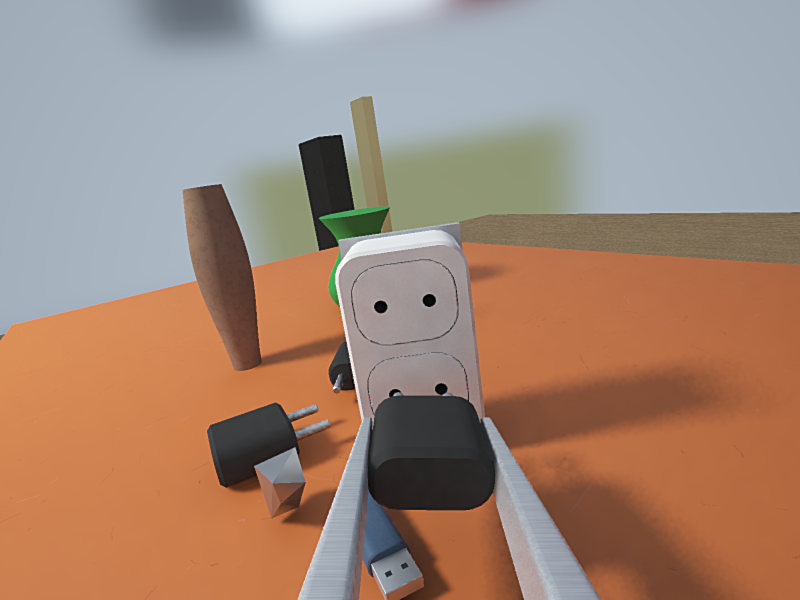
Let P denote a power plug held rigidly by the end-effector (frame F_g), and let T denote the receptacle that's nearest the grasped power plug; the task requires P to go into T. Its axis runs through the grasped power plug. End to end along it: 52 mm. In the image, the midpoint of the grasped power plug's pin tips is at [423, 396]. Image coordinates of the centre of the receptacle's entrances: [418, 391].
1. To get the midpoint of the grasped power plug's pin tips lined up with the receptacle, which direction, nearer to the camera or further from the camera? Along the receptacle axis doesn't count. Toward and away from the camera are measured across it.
Further
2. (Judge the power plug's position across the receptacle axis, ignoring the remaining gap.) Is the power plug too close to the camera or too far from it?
Too close
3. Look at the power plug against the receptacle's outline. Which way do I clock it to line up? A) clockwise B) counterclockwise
B
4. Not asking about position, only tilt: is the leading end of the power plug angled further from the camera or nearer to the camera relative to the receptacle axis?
Further
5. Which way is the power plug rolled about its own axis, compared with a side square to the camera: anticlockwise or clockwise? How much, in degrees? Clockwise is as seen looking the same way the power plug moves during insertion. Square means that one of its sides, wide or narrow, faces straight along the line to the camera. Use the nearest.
5.8° clockwise
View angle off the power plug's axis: 26.6°
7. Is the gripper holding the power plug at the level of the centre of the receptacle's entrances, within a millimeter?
No
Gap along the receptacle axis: 10 mm
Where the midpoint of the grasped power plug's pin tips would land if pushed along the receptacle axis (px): [422, 385]
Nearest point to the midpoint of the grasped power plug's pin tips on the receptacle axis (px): [418, 403]
